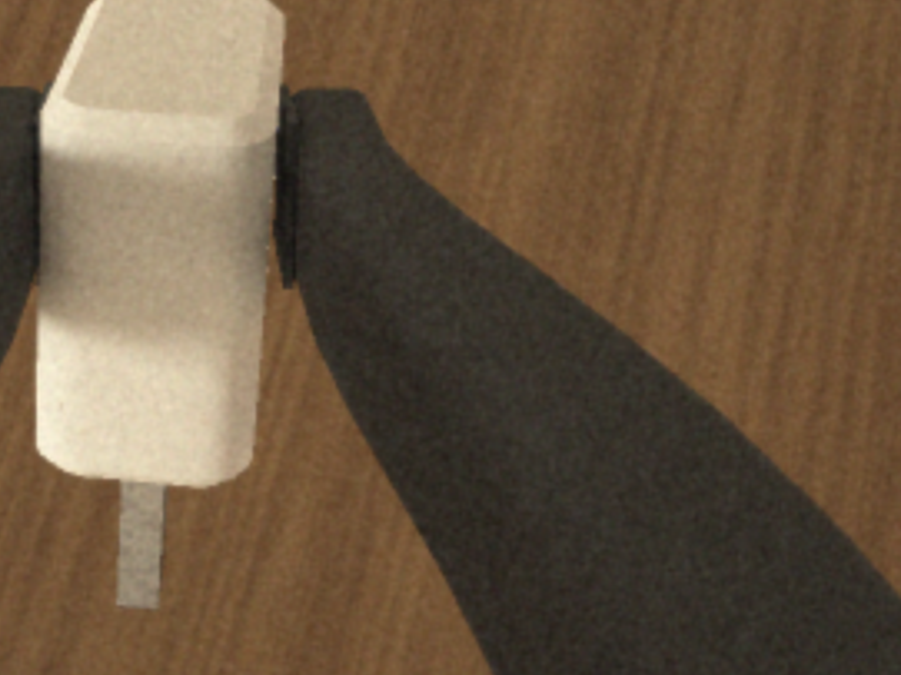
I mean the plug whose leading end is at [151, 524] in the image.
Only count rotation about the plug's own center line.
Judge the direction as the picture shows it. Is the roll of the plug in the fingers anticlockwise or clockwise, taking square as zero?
clockwise
